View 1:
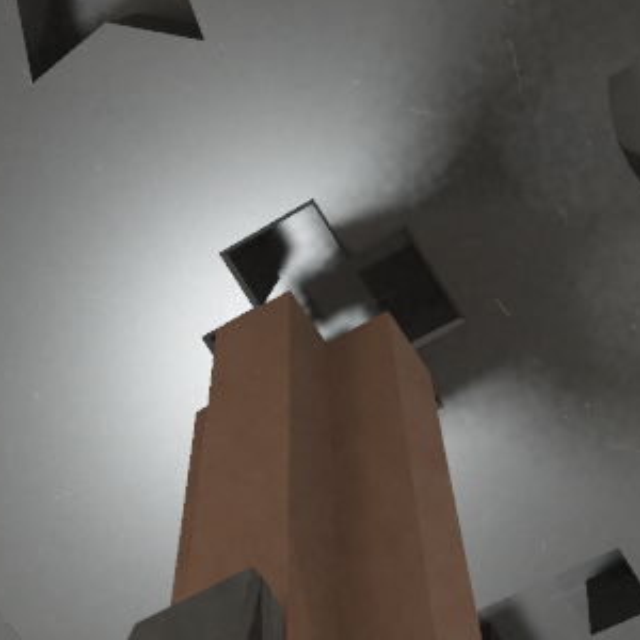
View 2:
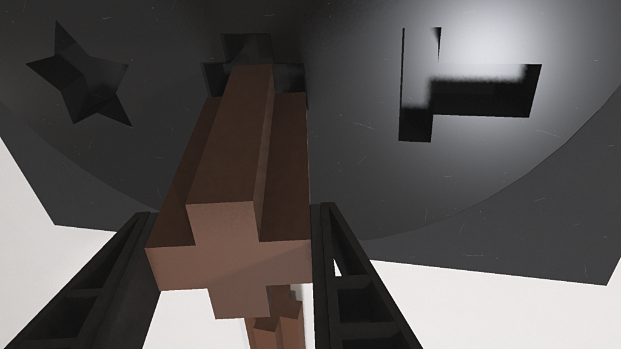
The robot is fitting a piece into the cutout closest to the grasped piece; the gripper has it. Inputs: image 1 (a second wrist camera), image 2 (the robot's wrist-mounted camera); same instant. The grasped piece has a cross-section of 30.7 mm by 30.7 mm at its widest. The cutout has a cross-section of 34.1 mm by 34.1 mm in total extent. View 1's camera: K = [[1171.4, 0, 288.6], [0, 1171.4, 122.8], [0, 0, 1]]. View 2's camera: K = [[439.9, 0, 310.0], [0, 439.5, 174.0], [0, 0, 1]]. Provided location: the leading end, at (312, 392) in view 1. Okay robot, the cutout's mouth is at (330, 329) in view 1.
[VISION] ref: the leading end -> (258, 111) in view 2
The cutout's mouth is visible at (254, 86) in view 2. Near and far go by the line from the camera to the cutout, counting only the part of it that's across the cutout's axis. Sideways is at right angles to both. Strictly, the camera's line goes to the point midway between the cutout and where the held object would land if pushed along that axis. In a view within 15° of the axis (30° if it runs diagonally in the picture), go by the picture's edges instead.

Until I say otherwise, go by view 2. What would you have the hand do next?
Swing the piece's back end 9 deg to the left and 12 deg further from the camera, pivoting on its leading end. Turn it 2 deg anticlockwise, as seen from its back end. Shift the piece 5.4 mm to the left. Then guide it straight in.

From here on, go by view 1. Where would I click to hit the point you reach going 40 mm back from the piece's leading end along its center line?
(317, 610)

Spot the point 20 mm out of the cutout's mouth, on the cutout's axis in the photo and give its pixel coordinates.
(305, 384)

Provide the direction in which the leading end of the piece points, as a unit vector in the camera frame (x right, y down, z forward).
[0.00, -0.36, 0.93]

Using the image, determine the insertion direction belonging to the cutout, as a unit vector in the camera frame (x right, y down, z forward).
[0.19, -0.19, 0.96]

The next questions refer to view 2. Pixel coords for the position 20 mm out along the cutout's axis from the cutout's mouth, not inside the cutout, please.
(233, 116)

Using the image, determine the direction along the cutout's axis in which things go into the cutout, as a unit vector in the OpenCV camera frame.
[0.22, -0.61, 0.76]

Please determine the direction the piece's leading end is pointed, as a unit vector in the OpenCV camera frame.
[-0.02, -0.56, 0.83]

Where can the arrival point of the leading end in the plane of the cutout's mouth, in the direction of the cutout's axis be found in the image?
(267, 96)

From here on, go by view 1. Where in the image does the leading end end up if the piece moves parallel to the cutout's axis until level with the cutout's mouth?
(324, 364)

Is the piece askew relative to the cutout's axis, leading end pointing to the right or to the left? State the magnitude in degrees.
Left, 14 deg
